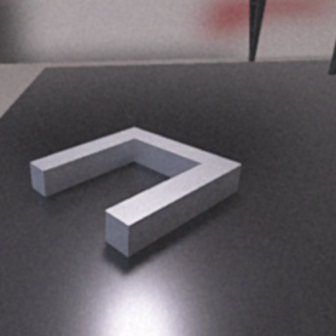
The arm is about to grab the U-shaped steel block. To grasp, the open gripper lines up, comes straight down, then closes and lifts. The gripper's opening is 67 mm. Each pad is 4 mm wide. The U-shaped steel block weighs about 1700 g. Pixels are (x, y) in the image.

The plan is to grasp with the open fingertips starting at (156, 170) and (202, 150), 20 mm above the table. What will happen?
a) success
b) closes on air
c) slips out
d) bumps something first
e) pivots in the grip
c
